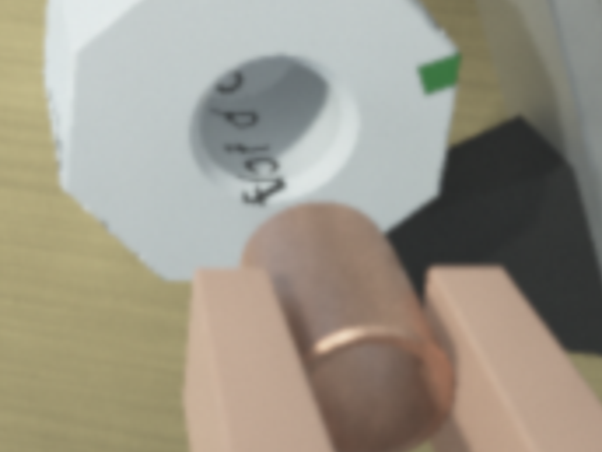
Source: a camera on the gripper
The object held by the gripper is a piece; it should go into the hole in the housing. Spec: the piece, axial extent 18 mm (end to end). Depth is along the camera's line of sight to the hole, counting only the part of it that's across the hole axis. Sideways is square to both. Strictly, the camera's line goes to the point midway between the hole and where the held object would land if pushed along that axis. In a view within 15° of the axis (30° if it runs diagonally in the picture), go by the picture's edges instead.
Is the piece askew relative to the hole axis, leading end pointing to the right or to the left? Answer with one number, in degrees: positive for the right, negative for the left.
0

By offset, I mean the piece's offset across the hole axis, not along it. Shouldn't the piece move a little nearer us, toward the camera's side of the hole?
Yes

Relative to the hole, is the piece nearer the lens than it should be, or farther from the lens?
Farther

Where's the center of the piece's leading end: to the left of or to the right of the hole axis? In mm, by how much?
Left, 2 mm

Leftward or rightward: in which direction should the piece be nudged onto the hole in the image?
Rightward

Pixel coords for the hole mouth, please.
x=273, y=129

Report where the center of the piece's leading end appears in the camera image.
x=314, y=264

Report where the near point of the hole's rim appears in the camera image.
x=248, y=72

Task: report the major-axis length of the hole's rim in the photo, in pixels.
144 px

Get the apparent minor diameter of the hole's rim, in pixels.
121 px

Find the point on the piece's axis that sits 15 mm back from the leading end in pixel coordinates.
x=359, y=373

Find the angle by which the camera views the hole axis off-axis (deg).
35°

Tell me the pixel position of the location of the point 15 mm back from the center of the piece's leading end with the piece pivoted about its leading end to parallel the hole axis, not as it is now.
x=361, y=373

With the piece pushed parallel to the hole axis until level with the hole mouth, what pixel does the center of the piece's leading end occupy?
x=261, y=141
